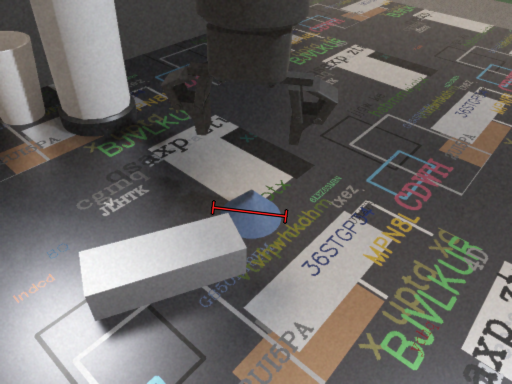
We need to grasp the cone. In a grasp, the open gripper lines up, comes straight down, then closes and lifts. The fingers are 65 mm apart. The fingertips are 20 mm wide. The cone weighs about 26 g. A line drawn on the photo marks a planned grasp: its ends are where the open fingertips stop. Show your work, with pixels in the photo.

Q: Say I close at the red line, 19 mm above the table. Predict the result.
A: Open fingertips: [213, 207] and [285, 216]
Way in: clear.
The fingers overlap it by 9 mm from their tips.
They meet a corner or a slope.
That's too steep for friction to hold.
Answer: It slips out of the fingers as they lift.
